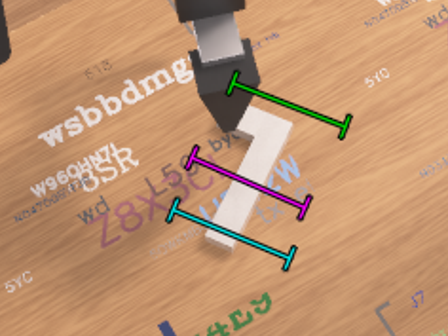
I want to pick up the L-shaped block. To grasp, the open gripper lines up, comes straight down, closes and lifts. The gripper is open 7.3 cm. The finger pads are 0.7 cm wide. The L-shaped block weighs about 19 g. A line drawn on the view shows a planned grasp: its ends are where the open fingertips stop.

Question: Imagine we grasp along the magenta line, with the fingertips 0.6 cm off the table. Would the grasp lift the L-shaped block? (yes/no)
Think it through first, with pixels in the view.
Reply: Open fingertips: (191, 157) and (304, 207)
Way in: clear.
The fingers overlap it by 0.5 cm from their tips.
Width at the pads: 1.6 cm
Once gripped, the pads press on it head-on.
Weight: about 19 g
Center of mass: (248, 166), 1.1 cm horizontally from the middle of where it's gripped
The pads can hold that.
Answer: yes
